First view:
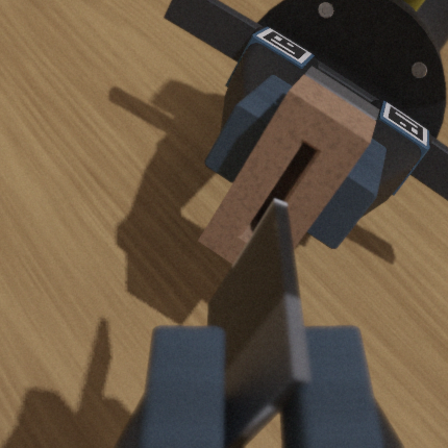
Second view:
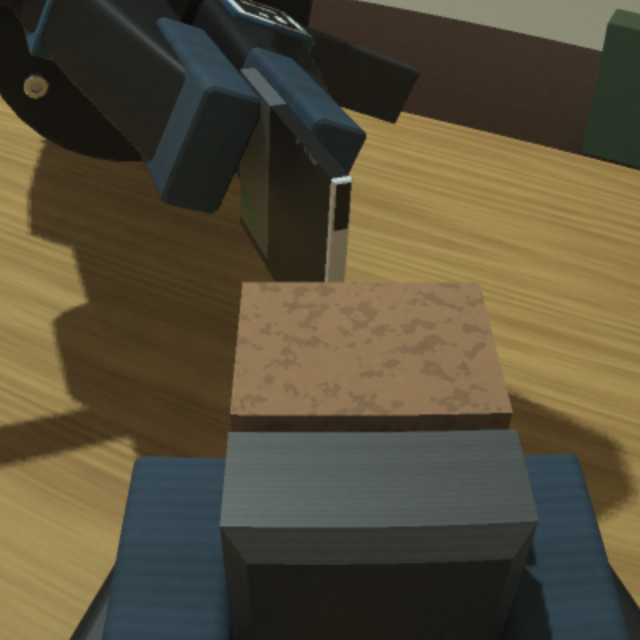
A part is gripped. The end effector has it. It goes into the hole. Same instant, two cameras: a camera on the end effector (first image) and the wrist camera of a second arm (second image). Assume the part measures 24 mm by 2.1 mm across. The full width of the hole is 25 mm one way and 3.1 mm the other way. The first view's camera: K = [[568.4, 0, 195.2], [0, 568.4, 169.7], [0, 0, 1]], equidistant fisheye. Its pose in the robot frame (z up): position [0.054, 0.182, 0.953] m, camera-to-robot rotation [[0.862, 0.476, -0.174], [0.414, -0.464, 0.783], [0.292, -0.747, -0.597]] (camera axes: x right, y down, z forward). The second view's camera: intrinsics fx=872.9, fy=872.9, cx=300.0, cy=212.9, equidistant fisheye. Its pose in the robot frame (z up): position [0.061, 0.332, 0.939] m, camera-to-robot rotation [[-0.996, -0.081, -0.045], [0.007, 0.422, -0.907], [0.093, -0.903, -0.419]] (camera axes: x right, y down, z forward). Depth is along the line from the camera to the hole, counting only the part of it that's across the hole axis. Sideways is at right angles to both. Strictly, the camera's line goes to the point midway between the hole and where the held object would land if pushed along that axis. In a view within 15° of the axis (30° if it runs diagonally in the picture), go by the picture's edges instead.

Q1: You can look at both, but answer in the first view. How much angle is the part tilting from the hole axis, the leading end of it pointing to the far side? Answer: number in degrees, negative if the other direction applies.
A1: -1

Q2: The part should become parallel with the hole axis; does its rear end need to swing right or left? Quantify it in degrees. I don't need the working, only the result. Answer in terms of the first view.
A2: 21° left

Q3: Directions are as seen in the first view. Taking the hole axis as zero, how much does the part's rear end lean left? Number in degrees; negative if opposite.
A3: -21

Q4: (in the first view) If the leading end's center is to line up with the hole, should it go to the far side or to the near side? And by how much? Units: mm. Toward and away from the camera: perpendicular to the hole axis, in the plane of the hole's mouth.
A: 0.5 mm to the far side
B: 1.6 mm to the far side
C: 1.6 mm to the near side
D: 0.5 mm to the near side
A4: B

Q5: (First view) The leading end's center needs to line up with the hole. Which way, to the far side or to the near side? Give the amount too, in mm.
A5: 1.6 mm to the far side

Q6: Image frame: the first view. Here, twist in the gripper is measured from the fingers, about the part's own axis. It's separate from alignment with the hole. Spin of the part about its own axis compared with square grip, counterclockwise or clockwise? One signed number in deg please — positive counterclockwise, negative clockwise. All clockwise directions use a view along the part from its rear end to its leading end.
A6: -24

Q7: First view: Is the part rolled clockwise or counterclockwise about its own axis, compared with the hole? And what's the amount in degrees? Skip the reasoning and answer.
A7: 2° counterclockwise

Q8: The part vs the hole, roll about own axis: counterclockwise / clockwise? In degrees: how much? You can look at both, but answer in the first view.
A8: 2° counterclockwise

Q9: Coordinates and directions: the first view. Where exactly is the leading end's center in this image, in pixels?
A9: (244, 256)

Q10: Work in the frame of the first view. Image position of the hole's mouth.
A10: (277, 196)

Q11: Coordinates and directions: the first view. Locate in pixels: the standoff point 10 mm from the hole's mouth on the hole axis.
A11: (263, 218)

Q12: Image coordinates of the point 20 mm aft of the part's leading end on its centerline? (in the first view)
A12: (248, 356)

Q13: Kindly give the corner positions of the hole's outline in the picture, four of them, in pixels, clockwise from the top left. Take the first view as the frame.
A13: (302, 142), (316, 152), (253, 244), (241, 236)

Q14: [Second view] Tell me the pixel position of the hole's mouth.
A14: (351, 460)

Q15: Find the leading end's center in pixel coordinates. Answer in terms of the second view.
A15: (337, 276)

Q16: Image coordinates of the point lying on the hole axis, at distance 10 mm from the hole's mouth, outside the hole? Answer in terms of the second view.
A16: (347, 384)

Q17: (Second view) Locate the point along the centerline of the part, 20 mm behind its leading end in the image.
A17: (275, 189)

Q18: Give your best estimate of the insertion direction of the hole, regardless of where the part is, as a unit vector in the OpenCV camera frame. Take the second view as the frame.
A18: [0.00, 0.53, -0.85]

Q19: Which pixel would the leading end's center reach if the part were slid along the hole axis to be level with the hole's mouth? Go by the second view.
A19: (345, 448)

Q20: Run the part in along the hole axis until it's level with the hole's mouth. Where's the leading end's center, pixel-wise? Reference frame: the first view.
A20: (283, 192)

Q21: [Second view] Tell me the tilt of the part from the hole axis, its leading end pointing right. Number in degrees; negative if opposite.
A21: +21

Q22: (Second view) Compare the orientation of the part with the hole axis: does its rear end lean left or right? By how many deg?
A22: 21° left
